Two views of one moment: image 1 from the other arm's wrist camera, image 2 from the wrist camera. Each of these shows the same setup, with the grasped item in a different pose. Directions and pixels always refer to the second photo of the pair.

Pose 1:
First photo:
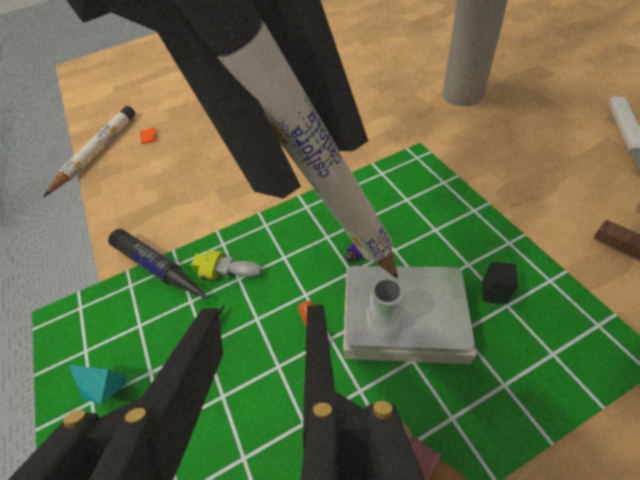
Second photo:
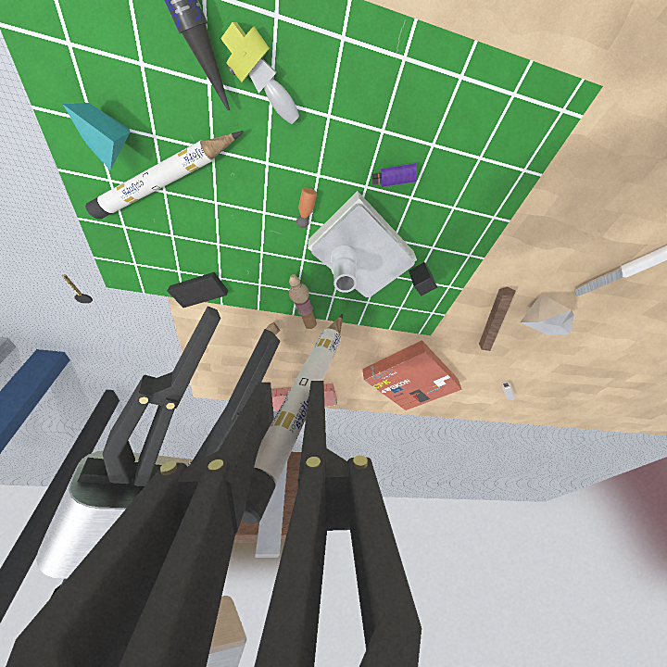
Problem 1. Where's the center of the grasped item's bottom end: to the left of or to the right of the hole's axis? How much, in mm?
4 mm left
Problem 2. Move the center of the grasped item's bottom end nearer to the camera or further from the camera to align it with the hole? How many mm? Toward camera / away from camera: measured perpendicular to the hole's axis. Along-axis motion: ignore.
8 mm nearer
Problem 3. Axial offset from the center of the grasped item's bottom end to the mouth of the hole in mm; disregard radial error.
28 mm

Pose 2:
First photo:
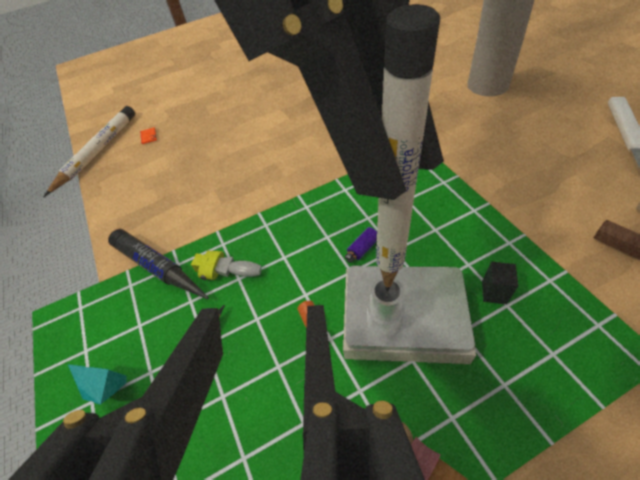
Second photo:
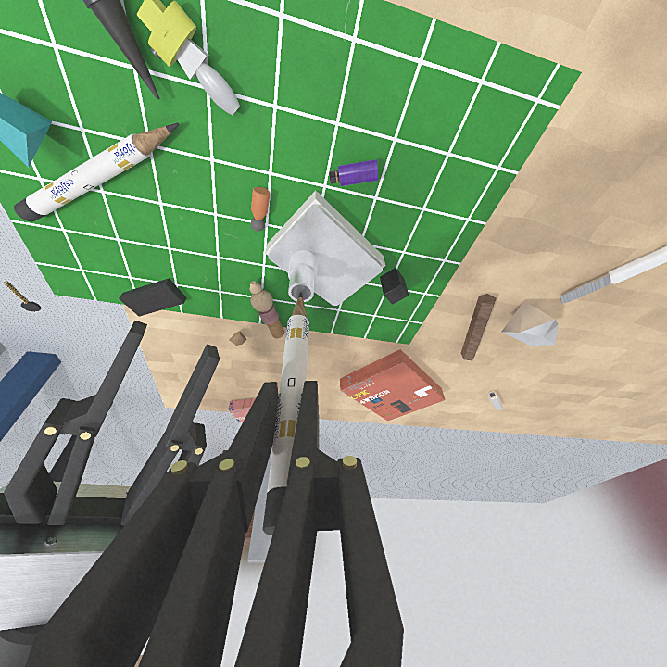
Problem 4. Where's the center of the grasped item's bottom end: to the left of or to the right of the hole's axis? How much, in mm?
0 mm
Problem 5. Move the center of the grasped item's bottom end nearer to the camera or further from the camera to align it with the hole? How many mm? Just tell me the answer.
0 mm
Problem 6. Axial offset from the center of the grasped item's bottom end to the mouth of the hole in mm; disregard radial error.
0 mm

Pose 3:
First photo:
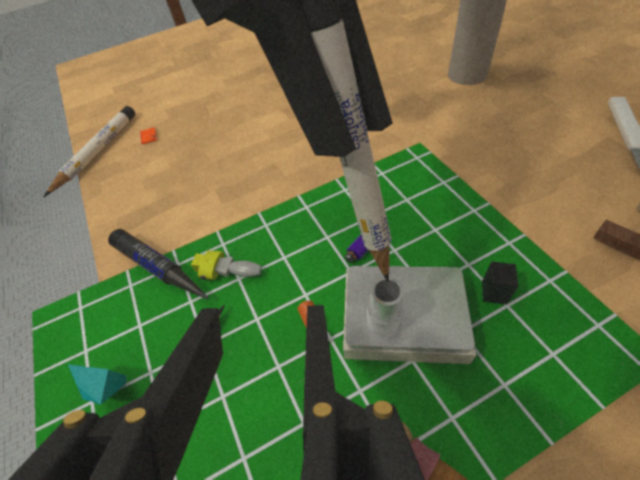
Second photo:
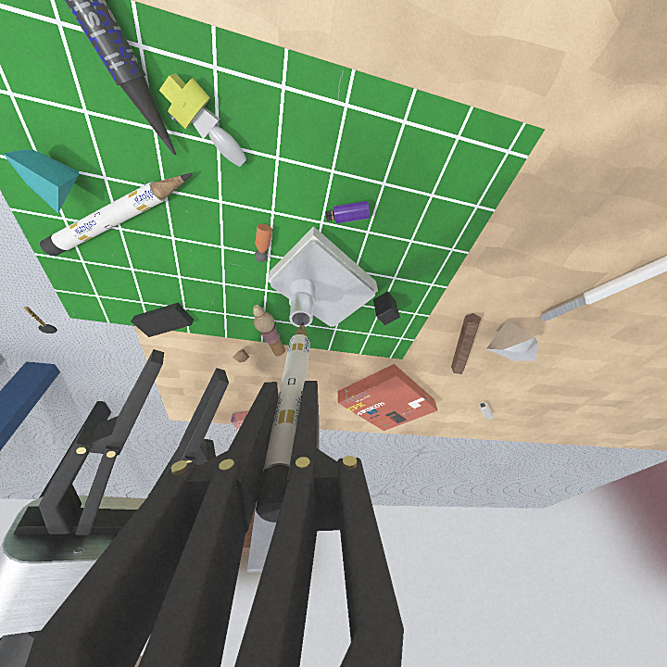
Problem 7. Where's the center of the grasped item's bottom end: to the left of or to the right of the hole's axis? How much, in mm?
2 mm right
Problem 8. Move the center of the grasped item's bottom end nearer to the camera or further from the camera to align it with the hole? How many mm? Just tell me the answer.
2 mm further
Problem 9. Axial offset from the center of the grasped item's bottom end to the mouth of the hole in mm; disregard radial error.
6 mm

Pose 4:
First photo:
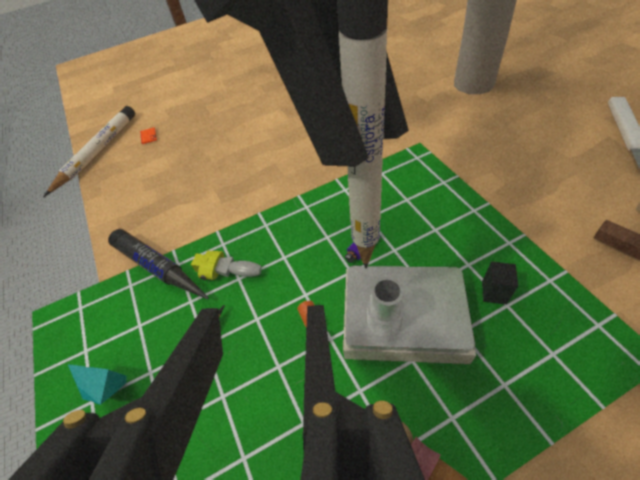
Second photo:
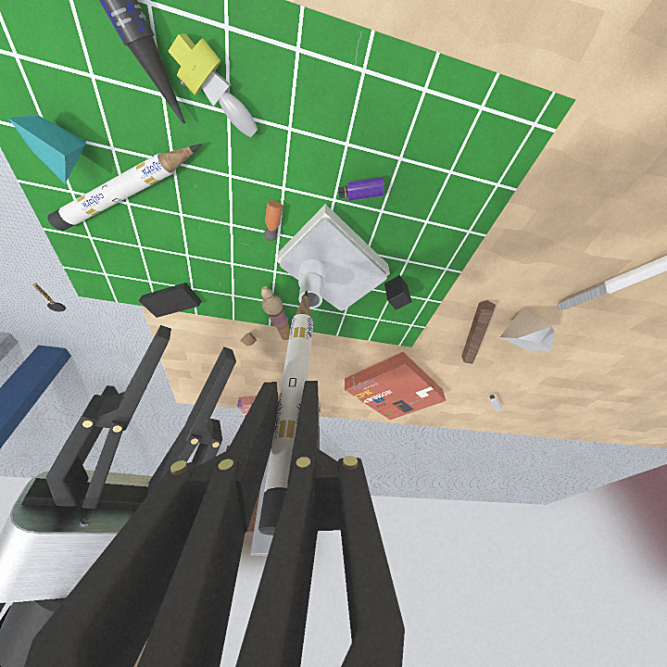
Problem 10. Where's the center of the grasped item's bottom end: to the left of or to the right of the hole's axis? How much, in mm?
4 mm left
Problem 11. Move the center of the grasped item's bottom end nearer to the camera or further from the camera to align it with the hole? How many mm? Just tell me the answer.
15 mm further
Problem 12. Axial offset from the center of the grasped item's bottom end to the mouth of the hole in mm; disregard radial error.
9 mm

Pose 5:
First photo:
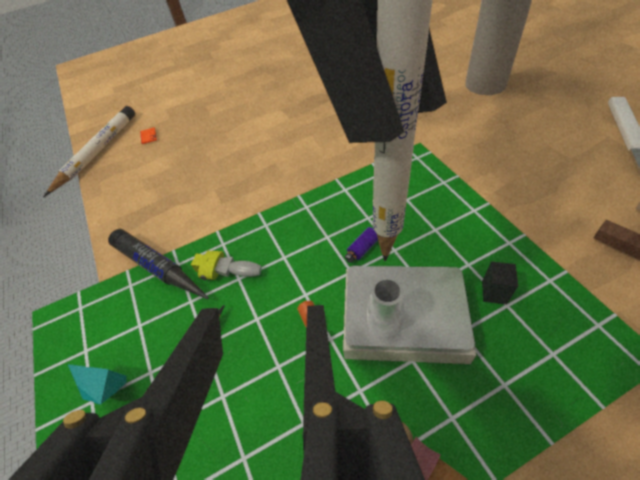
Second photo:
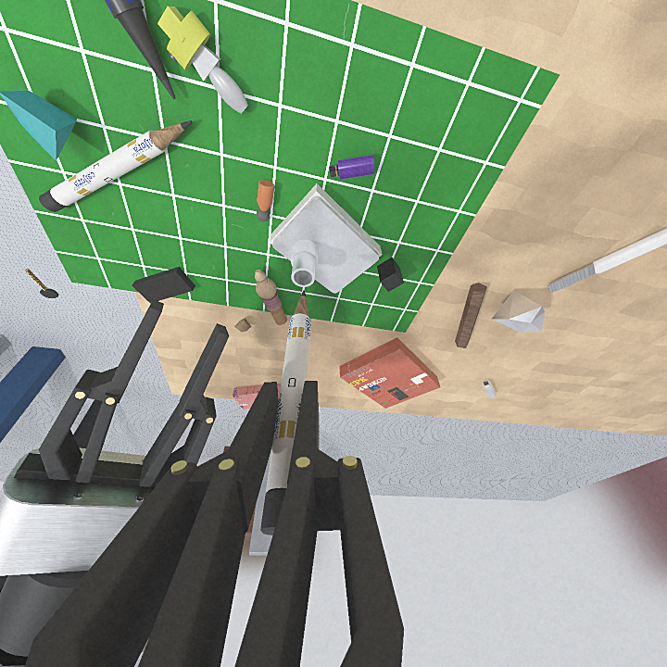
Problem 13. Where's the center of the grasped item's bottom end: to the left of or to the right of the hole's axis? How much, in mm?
2 mm right
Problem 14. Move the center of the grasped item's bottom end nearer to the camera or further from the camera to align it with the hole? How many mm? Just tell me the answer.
6 mm further
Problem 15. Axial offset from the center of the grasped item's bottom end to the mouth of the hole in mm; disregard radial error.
23 mm

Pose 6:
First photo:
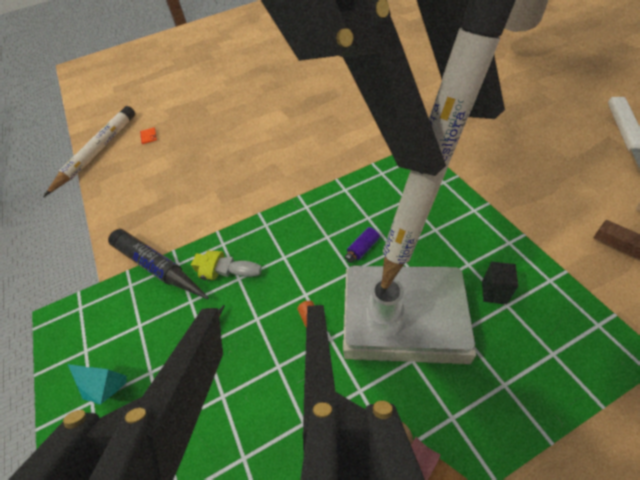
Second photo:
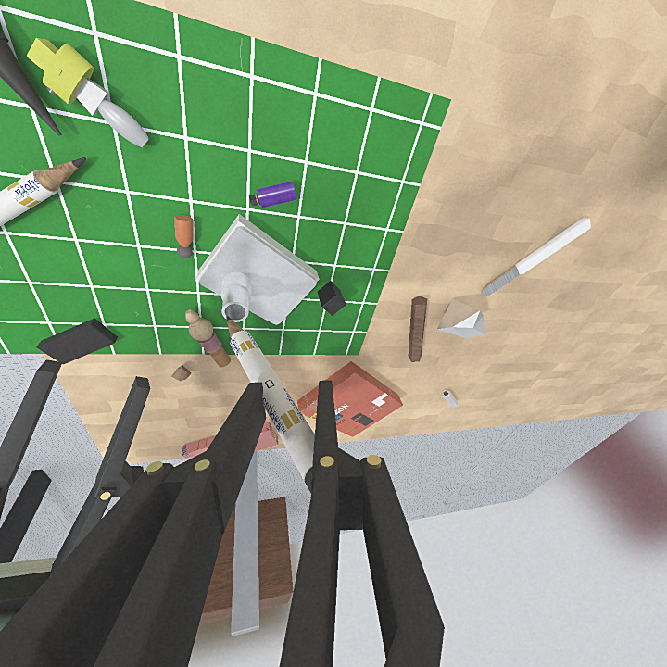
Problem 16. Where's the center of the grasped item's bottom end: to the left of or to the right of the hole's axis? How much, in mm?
5 mm left
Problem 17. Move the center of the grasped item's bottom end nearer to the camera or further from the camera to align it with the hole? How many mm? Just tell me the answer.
2 mm nearer
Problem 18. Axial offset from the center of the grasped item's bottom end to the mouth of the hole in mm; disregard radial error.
3 mm
